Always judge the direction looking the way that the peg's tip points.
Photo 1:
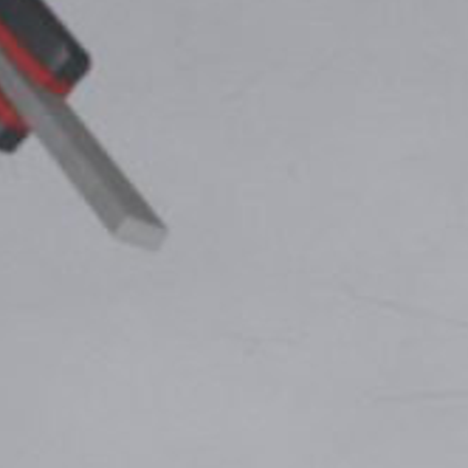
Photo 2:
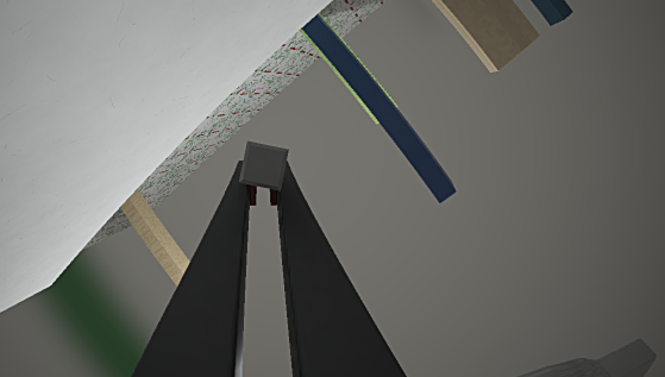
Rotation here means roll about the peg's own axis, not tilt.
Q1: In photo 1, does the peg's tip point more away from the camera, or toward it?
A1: toward
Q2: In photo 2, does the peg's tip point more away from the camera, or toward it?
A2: away
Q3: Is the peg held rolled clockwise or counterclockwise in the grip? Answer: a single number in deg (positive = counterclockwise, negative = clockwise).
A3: -12
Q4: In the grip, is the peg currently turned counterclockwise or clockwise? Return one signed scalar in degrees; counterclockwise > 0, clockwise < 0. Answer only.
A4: -12
